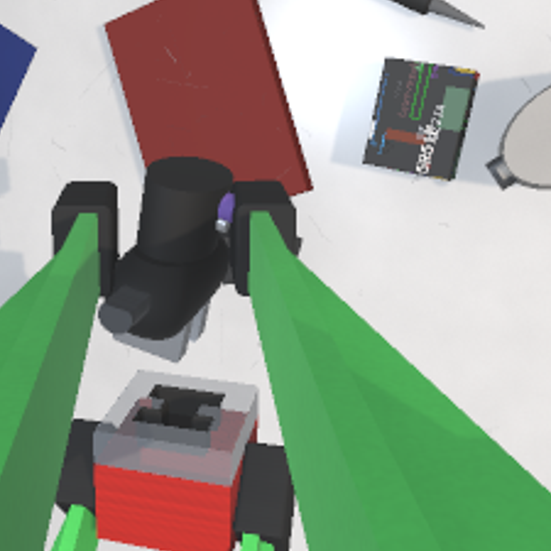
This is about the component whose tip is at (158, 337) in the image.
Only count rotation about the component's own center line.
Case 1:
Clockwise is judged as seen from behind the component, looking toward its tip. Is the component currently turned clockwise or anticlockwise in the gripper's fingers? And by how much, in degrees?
23° clockwise

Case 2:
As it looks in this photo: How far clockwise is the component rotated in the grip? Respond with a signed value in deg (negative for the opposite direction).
23

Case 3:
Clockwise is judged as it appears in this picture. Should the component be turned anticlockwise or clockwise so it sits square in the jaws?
anticlockwise

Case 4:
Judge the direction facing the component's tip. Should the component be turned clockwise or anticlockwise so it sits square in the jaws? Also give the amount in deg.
23° clockwise
